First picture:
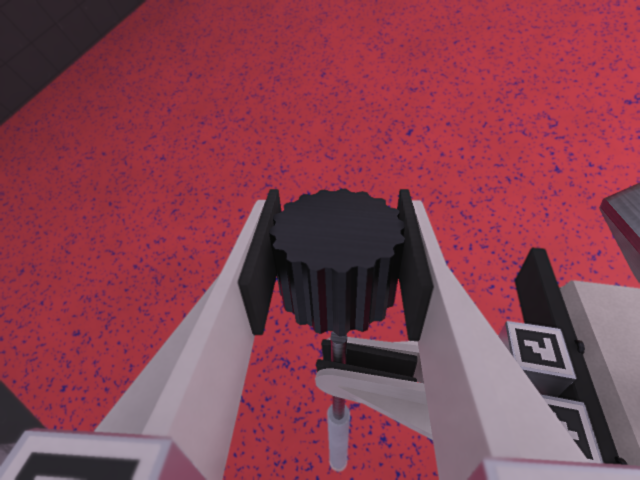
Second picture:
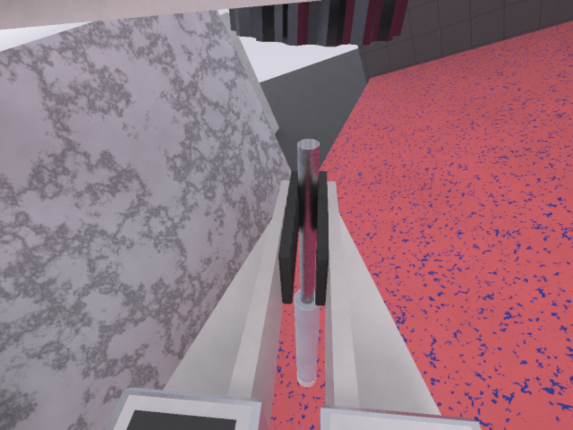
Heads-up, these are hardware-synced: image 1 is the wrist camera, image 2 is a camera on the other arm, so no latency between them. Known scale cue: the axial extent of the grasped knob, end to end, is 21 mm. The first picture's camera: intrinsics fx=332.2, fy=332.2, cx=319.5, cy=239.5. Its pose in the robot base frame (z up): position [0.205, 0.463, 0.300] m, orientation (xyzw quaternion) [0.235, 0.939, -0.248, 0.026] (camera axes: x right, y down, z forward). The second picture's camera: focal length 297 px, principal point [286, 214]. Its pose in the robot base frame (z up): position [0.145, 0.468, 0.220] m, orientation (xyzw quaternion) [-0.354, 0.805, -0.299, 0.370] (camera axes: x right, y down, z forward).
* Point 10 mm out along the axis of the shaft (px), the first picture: [339, 318]
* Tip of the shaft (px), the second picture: [308, 144]
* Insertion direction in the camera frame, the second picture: [0.04, 0.75, 0.66]
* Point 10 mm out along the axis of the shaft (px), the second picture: [308, 102]
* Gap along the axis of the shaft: 23.8 mm
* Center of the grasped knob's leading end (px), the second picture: [314, 28]
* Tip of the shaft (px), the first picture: [338, 336]
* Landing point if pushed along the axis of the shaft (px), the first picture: [337, 333]

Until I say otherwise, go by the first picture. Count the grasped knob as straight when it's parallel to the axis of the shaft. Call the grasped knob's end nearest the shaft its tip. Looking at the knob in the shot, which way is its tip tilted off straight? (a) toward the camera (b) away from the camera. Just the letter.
a

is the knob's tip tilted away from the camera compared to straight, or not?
no
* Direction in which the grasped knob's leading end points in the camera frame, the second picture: [-0.01, 0.76, 0.65]
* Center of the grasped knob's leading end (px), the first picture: [337, 286]
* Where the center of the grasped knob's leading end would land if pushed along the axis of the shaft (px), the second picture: [312, 142]

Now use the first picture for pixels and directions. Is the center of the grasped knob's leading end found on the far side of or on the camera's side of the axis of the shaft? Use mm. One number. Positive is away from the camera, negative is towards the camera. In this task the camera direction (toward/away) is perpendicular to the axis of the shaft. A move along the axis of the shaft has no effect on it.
+1.1
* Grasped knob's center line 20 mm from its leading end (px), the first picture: [337, 228]
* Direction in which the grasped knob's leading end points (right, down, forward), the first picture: [0.04, 0.77, 0.64]

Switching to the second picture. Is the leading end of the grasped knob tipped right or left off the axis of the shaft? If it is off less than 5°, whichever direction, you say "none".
none

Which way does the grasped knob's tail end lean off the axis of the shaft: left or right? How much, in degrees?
Right, 3°
